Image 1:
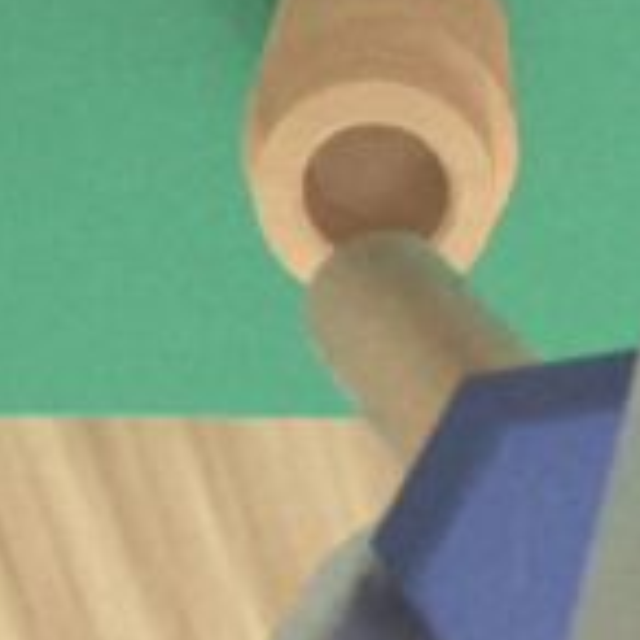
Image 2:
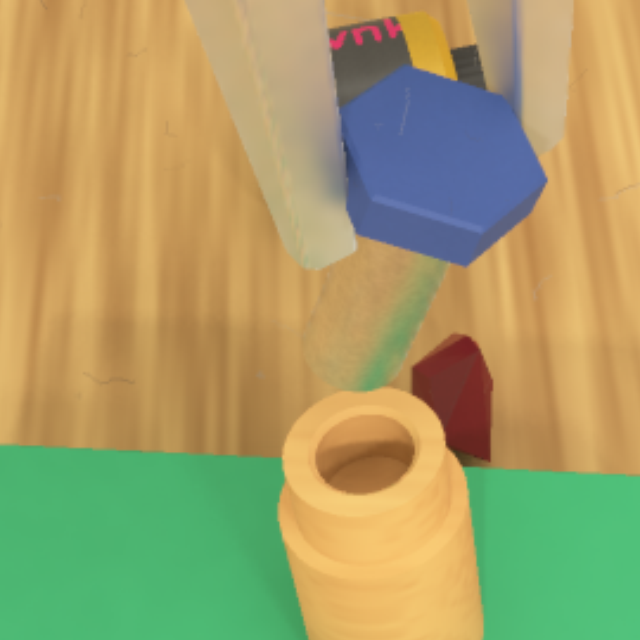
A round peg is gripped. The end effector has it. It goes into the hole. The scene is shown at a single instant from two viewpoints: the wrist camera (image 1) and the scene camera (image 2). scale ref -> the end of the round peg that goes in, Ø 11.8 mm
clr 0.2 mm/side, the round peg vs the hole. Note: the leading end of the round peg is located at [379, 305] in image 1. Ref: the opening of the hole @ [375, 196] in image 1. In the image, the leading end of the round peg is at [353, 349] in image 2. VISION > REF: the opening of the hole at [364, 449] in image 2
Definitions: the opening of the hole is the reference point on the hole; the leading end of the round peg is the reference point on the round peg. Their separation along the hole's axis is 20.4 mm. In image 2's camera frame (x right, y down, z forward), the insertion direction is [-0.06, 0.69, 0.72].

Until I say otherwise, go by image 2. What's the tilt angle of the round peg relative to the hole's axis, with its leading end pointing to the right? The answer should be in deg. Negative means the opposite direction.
-19.7
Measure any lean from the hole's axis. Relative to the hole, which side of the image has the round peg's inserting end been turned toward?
Left
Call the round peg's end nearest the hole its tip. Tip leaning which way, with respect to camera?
Away from the camera.
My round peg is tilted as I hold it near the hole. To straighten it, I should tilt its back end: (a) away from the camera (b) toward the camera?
a
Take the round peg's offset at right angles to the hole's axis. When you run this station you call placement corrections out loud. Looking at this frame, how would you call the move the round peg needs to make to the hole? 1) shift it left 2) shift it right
1
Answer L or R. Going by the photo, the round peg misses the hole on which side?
R
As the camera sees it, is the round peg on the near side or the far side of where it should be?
the near side
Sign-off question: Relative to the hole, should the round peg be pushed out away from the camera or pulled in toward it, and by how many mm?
Out away from the camera, 0.9 mm
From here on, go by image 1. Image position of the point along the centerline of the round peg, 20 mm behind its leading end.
[480, 425]
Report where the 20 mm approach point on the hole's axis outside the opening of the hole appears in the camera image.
[365, 295]
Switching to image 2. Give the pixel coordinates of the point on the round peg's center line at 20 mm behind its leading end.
[398, 245]
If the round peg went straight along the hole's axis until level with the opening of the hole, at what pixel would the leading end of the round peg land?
[371, 453]
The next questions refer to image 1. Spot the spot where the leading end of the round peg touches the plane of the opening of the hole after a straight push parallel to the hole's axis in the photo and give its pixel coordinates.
[388, 203]
